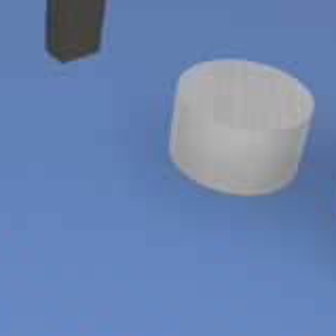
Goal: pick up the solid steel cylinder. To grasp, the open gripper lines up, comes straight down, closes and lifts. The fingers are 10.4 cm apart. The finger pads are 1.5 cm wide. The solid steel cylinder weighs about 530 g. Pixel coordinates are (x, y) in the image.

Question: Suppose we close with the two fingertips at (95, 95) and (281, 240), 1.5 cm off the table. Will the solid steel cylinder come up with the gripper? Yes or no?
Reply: No
